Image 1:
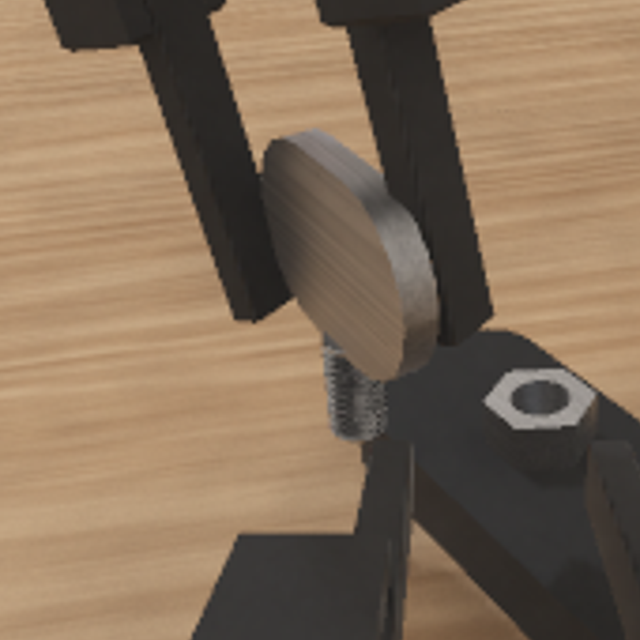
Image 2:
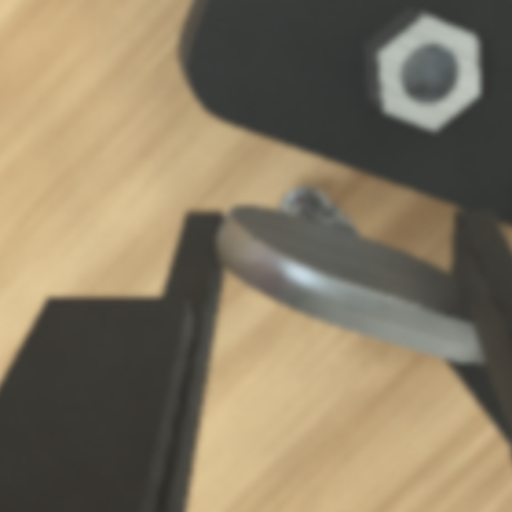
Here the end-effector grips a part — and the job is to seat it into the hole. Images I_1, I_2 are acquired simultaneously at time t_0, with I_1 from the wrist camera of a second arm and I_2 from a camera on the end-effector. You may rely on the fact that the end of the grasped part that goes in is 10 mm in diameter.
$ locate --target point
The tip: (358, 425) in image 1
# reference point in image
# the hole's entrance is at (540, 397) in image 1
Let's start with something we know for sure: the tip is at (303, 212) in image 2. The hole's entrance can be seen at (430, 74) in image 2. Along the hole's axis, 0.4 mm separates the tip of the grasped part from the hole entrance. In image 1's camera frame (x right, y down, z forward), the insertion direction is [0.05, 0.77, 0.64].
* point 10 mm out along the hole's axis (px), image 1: (540, 349)
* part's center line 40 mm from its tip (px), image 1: (341, 212)
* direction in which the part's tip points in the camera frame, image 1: [0.01, 0.75, 0.66]
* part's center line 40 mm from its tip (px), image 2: (378, 298)
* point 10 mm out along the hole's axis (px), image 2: (449, 85)
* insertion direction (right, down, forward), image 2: [-0.20, -0.34, 0.92]
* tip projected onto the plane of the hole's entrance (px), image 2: (302, 211)
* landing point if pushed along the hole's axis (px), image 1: (358, 427)
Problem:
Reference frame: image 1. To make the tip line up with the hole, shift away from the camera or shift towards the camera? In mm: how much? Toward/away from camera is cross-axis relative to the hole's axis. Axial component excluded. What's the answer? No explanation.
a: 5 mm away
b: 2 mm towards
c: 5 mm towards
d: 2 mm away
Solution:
a
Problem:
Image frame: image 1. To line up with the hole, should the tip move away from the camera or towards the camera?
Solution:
away
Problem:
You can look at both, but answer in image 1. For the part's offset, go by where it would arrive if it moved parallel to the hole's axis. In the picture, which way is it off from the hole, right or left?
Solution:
left
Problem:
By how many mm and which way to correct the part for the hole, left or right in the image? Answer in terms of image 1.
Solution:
32 mm right
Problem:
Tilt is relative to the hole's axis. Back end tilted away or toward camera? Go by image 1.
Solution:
toward
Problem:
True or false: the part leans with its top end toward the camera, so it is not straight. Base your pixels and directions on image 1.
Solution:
True
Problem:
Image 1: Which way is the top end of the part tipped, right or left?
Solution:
It's tipped right.
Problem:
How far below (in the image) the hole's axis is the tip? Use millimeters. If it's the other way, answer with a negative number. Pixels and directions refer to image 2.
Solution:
+23
